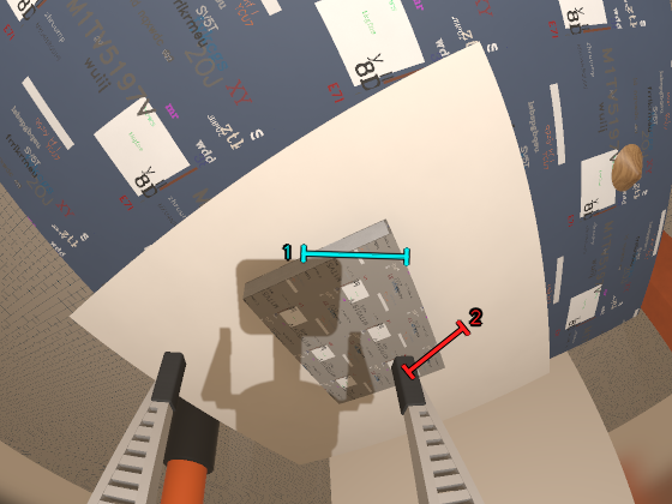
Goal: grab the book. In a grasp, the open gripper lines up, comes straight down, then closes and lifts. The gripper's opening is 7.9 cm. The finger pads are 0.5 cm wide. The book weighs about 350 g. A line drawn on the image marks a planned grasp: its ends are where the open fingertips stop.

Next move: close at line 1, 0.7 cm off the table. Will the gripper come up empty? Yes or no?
Yes
